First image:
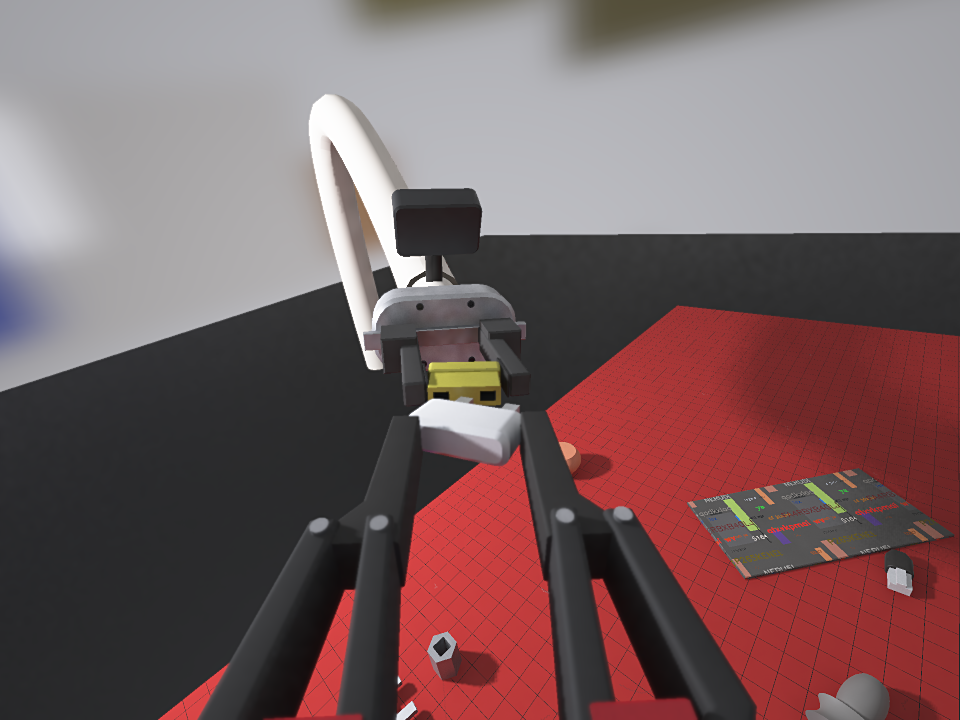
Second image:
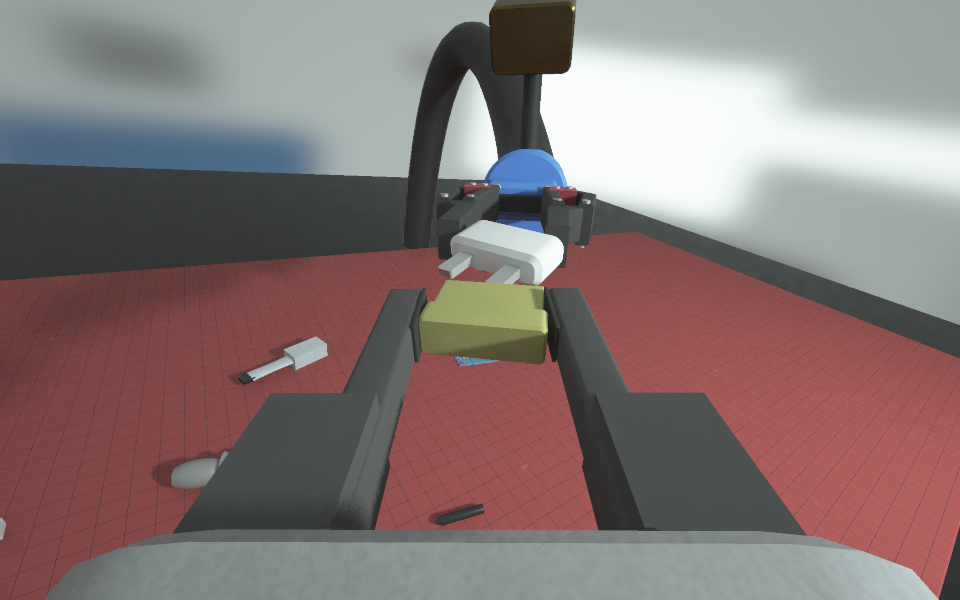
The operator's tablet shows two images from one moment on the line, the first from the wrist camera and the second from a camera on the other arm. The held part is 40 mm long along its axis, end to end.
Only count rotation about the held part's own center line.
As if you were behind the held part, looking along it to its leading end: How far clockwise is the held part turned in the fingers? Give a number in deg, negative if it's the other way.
+1.3
